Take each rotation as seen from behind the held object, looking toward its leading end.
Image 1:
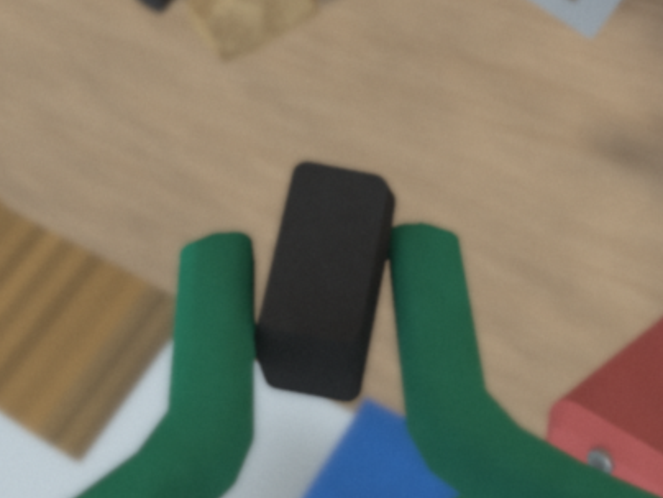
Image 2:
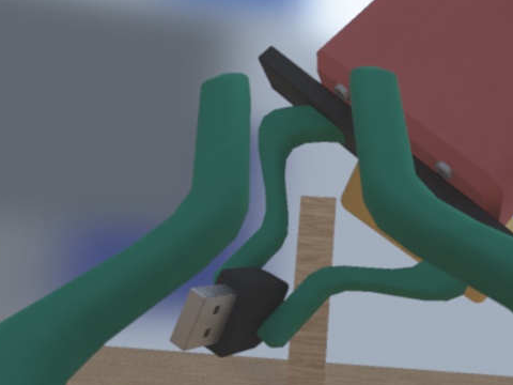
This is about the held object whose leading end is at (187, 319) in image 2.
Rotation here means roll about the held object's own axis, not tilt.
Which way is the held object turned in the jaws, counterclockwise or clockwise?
clockwise

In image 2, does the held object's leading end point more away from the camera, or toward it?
toward
